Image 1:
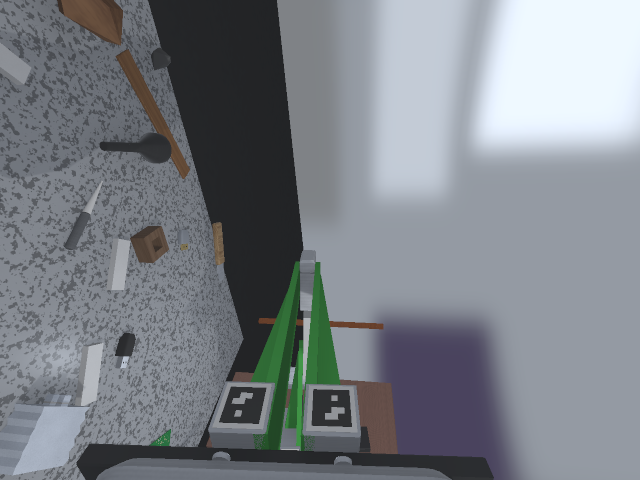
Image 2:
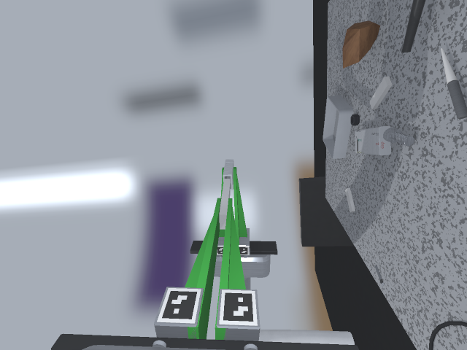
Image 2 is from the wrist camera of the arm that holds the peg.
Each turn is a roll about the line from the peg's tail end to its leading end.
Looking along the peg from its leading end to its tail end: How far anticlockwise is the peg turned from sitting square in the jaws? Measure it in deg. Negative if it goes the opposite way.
0
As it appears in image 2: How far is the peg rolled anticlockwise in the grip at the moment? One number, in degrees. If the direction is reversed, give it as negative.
0
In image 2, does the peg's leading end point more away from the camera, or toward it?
Away
